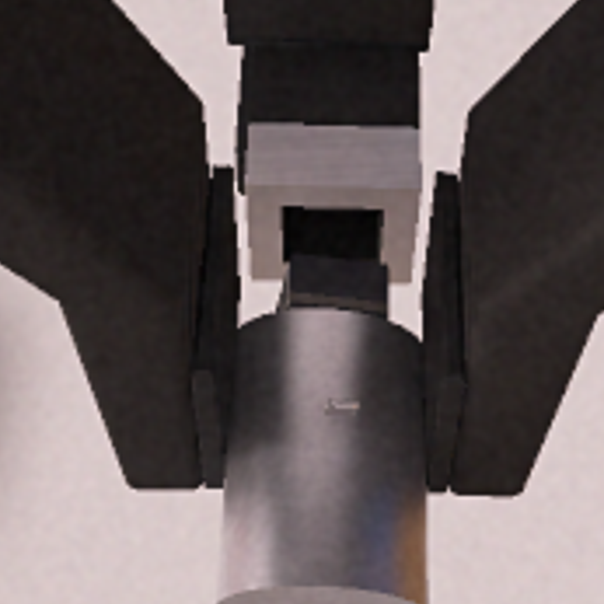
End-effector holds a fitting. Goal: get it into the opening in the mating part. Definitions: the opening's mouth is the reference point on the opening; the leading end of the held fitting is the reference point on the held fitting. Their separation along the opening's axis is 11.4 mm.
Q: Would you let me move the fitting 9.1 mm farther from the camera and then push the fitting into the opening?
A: Not yet. Roll the fitting 10 degrees counterclockwise, as seen from its back end. Then make that move, and slide it straight in.
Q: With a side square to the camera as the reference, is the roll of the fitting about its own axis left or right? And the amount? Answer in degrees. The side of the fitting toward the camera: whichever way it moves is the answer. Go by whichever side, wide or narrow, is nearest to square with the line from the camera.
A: 10 degrees right
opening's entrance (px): (332, 237)
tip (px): (331, 283)
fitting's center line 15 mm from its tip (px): (327, 438)
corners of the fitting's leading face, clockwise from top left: (293, 252), (386, 264), (367, 312), (279, 302)
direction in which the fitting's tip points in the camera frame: [0.00, -0.84, 0.55]
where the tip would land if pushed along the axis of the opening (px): (334, 180)
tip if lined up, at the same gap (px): (329, 337)
